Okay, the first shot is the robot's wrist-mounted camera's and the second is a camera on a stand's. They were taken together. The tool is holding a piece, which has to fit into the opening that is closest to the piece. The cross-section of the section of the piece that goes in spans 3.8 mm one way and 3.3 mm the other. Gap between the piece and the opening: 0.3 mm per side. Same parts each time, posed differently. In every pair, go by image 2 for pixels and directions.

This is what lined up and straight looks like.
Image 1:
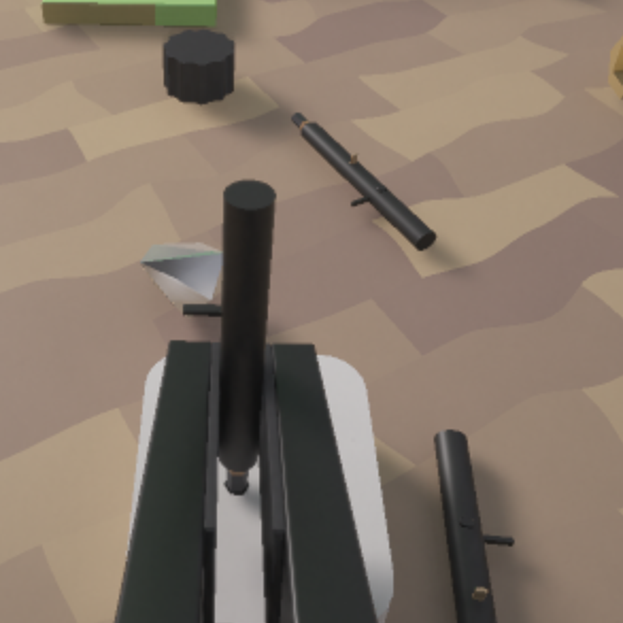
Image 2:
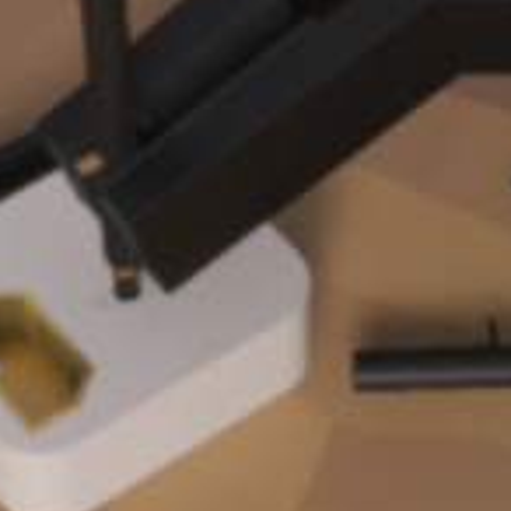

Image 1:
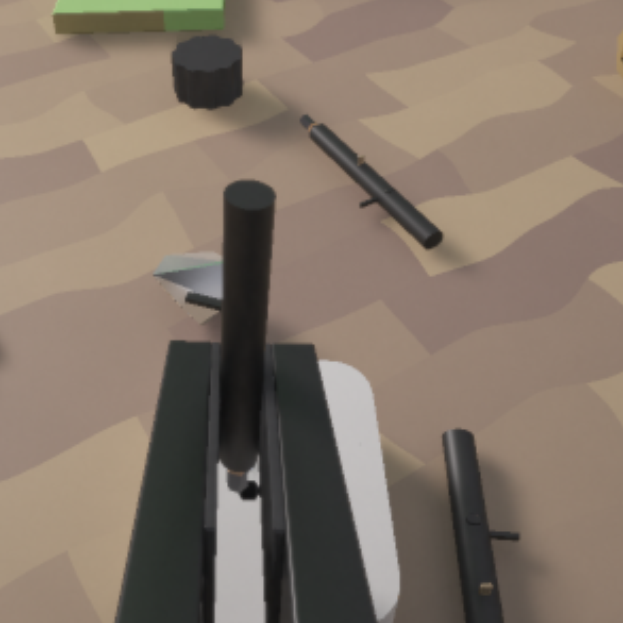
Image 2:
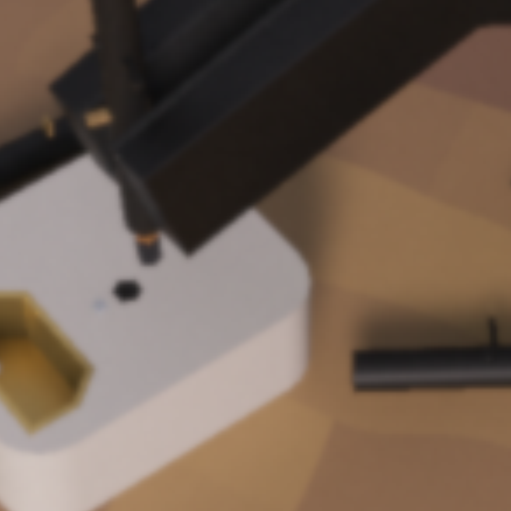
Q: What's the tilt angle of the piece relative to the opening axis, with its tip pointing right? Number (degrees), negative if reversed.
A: +3

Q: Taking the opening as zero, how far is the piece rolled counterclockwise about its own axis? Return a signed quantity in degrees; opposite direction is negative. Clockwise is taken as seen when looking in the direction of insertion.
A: -17

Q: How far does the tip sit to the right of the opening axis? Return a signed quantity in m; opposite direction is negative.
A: +0.0035

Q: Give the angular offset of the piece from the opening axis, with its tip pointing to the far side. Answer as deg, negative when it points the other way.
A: -2

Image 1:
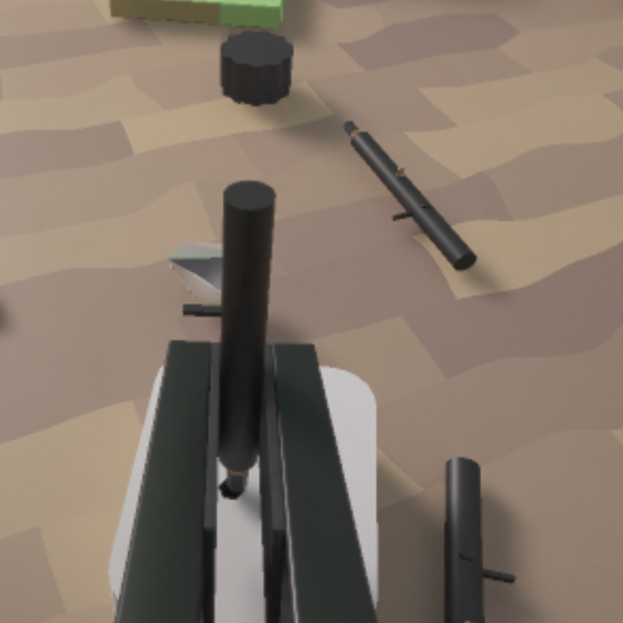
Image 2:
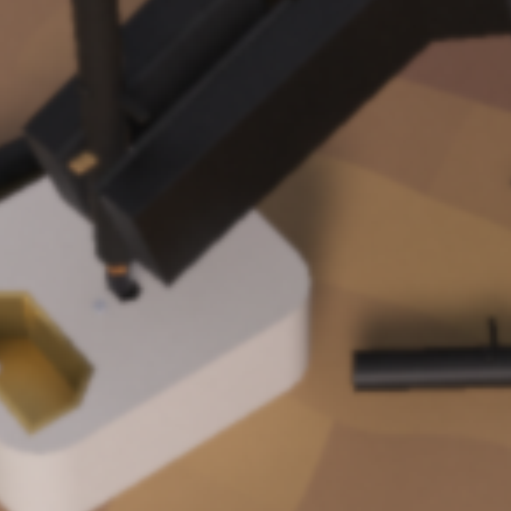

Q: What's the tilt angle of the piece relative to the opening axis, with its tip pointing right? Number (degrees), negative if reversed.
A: 0

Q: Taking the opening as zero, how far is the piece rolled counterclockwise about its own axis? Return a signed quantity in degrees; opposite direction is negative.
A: +7

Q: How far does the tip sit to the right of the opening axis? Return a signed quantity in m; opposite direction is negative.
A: -0.0011

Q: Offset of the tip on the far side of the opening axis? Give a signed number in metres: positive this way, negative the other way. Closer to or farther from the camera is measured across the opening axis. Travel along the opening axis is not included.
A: +0.0003

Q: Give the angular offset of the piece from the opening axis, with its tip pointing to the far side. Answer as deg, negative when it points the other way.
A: 0

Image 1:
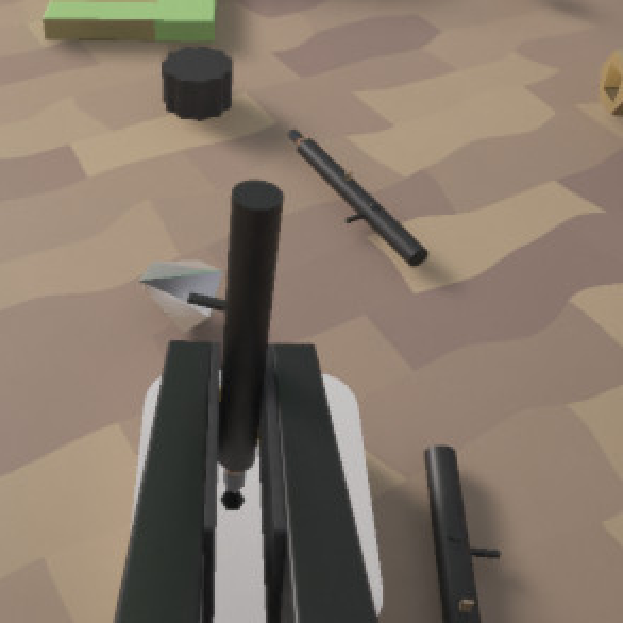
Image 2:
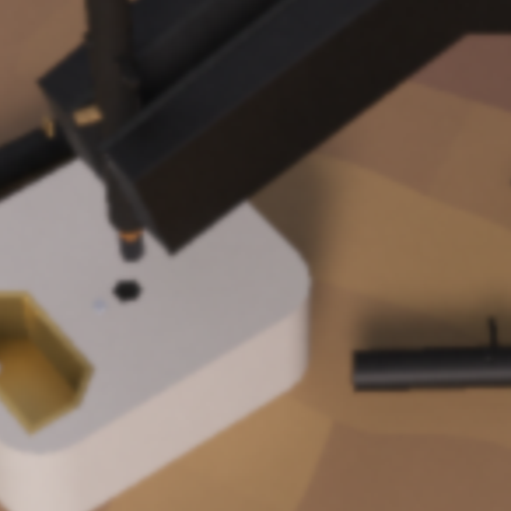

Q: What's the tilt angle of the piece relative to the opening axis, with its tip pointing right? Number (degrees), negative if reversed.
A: +1

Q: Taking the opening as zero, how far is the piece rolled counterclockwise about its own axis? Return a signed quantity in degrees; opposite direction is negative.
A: -15

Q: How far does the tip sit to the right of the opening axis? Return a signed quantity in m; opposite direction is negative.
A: +0.0011

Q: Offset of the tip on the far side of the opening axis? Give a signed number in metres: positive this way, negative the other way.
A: +0.0007

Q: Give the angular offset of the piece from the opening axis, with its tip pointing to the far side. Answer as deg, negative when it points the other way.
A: -1

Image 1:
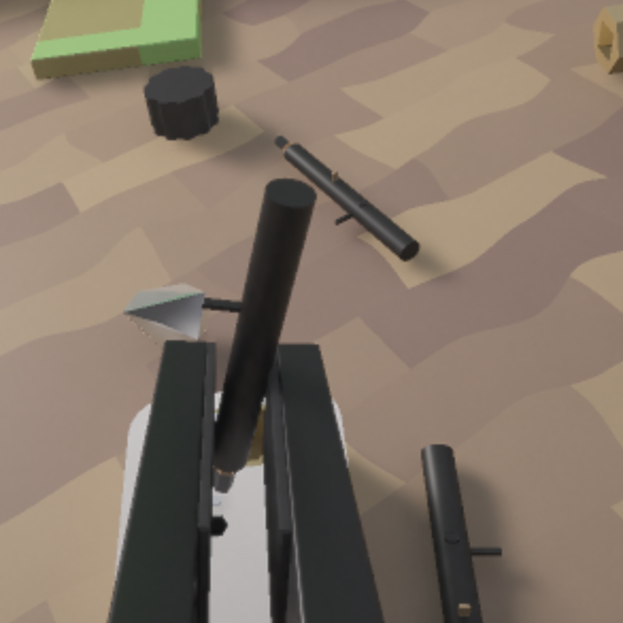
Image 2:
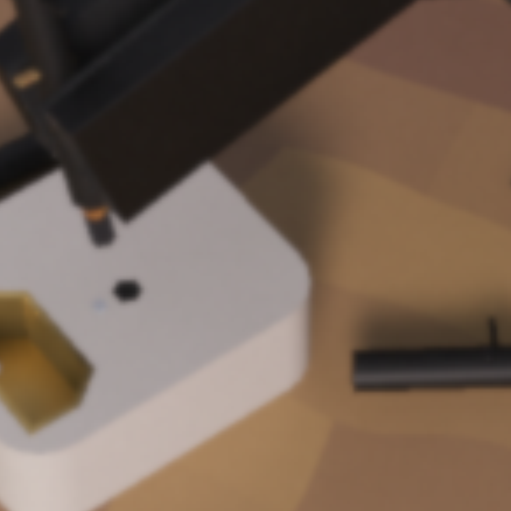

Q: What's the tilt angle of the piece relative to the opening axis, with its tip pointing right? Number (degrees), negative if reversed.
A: +9

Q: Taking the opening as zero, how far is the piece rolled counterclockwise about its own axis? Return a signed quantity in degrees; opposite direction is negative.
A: -1

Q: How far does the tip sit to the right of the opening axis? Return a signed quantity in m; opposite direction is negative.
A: -0.0027

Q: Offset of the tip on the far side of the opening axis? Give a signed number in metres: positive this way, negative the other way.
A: +0.0013

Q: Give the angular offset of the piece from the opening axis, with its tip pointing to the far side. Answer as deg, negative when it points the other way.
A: -13
